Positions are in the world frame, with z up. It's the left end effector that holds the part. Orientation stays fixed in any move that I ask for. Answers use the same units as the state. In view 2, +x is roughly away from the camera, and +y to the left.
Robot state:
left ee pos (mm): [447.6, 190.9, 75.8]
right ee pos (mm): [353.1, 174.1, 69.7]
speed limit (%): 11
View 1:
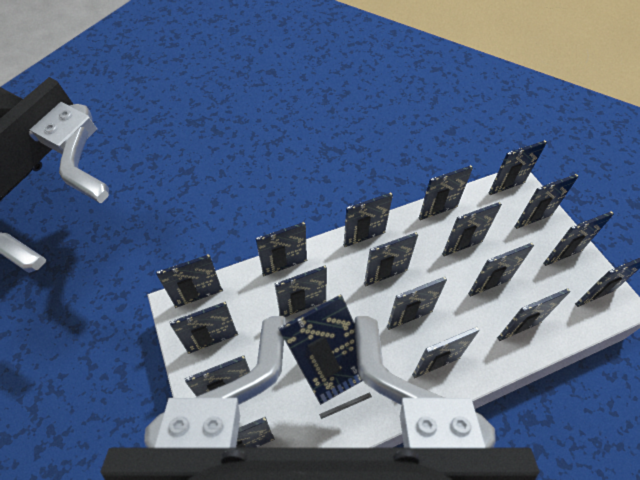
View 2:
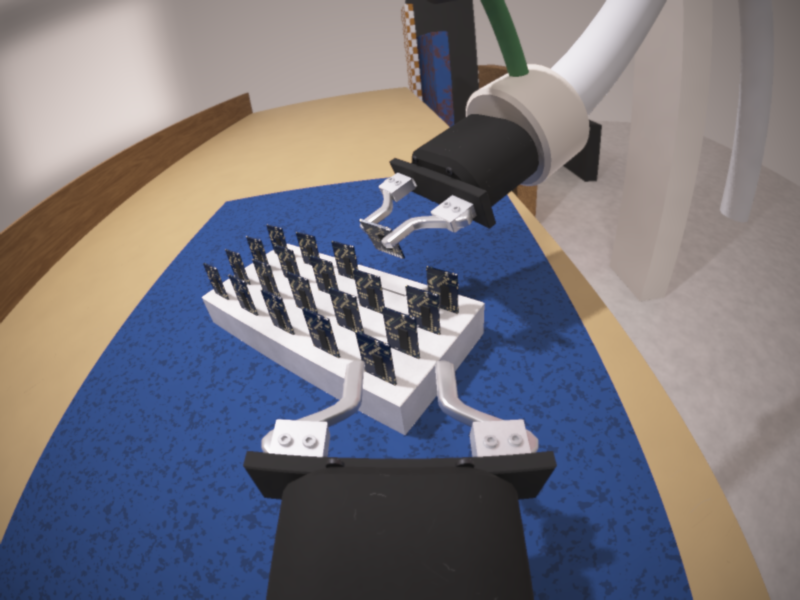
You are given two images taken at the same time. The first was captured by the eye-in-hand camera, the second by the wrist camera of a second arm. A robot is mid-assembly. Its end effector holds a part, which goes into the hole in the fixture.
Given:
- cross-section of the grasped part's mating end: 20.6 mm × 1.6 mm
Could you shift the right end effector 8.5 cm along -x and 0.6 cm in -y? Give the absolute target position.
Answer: [268.1, 168.1, 69.7]

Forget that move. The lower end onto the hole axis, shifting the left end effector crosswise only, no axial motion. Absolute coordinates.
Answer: [447.1, 192.9, 75.8]
